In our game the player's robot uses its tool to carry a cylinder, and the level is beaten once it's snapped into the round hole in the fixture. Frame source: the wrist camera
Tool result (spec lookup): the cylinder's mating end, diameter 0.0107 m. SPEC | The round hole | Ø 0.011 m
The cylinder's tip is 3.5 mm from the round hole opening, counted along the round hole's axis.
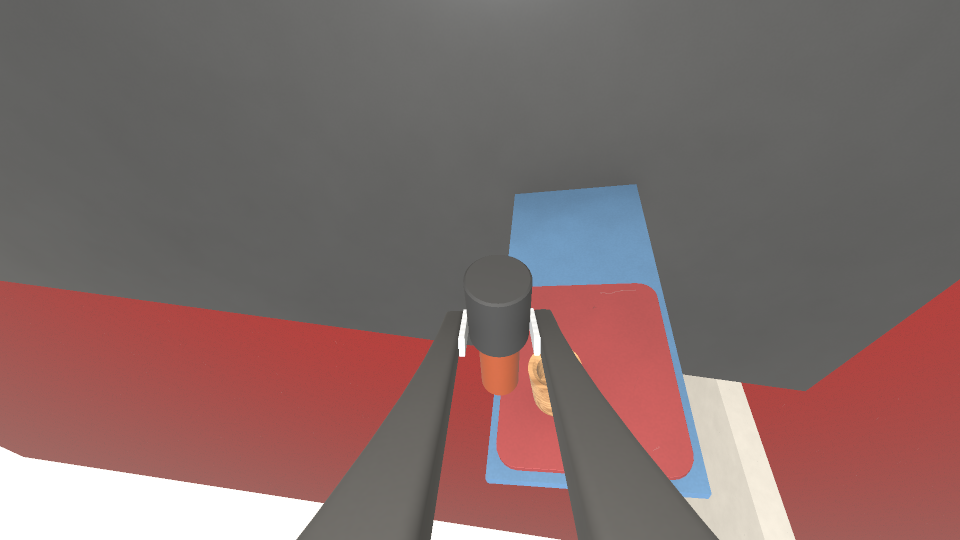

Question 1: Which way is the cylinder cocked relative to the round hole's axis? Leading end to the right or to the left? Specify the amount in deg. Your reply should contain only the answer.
8 deg left

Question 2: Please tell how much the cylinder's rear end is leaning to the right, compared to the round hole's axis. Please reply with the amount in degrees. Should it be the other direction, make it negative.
8

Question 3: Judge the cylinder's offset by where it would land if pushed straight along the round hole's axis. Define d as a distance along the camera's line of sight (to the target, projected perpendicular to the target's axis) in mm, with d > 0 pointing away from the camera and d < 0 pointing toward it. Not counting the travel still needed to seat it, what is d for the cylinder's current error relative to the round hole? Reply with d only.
-2.2

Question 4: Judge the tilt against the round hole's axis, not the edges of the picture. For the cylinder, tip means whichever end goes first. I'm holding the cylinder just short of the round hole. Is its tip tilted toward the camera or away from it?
Away from the camera.

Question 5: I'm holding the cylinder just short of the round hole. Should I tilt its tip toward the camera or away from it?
Toward the camera.

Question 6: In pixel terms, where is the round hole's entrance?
(554, 367)

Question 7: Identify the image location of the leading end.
(500, 378)

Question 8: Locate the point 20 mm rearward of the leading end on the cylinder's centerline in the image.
(499, 340)

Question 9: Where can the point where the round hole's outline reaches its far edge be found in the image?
(550, 351)

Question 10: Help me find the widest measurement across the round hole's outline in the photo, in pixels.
37

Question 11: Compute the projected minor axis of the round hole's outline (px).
32

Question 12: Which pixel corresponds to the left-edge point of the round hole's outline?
(536, 370)

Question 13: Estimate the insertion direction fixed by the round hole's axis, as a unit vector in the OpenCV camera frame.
[0.19, 0.70, 0.69]

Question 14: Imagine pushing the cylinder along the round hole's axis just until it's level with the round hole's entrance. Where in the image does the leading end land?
(501, 384)
